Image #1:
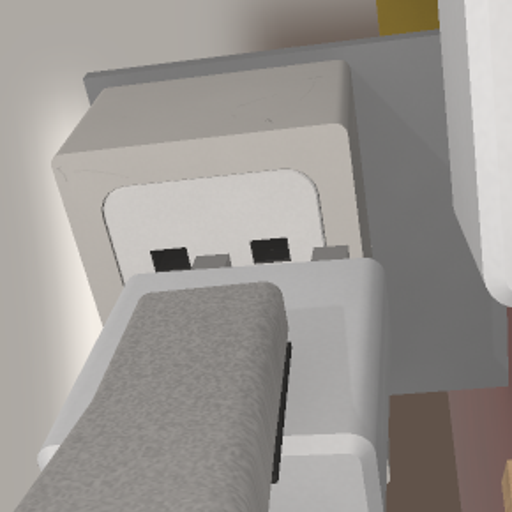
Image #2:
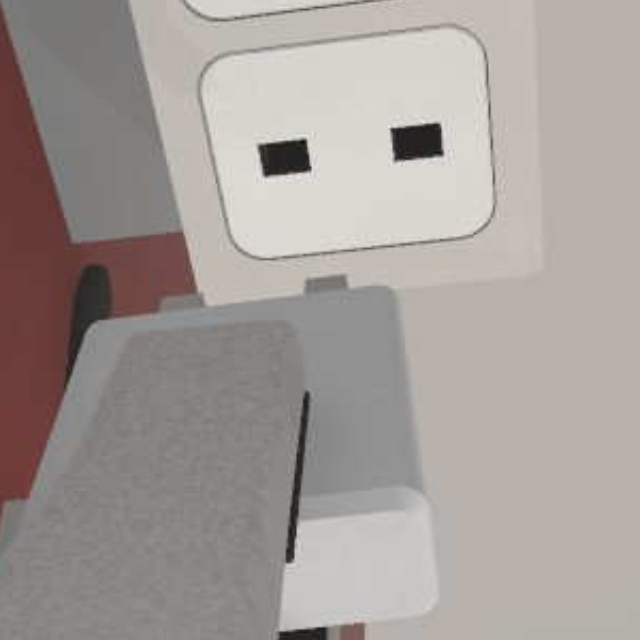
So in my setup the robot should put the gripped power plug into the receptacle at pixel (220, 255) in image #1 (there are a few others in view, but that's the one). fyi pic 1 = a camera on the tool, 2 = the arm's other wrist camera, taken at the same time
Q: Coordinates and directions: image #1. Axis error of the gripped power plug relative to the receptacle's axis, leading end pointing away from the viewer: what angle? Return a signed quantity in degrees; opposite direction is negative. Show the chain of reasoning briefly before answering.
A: If it were straight, the gripped power plug would be seen about 31° from end-on
It's seen about 31° from end-on
Its back end leans 31 - 31 = 0°
So: 0
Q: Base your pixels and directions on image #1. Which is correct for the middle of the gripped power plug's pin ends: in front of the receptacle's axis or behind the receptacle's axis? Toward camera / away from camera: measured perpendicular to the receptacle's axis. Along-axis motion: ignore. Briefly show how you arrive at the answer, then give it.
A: Image #1: leading end at (273,258), receptacle at (220,255)
Image #2: leading end at (255,295), receptacle at (350,150)
Let g be the gap along the axis, d the offset away from image #1's camera, and s the offset to the right in image #1
s ≈ 10.3 mm
In image #1 it looks -2.1 mm out along the axis: 0.52 g + 0.86 d - 0.04 s = -2.1
In image #2 it looks 22.4 mm out along the axis: 0.38 g - 0.91 d - 0.18 s = 22.4
Solving: g = 24.2 mm, d = -16.6 mm
So: In front
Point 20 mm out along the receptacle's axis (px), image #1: (206,306)
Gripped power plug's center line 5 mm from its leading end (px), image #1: (269,272)
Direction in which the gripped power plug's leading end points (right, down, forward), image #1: [0.10, -0.55, 0.83]
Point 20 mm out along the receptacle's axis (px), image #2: (348,201)
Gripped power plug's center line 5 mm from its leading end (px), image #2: (254,312)
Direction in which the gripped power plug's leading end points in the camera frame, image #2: [-0.01, -0.54, 0.84]
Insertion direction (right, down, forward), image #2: [0.03, -0.54, 0.84]
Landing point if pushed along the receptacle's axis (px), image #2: (268,224)
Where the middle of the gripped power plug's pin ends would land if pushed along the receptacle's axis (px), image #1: (283,199)
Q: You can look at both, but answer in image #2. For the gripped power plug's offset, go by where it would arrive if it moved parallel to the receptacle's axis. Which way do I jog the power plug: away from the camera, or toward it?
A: toward
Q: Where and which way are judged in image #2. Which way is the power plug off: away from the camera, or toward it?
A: away
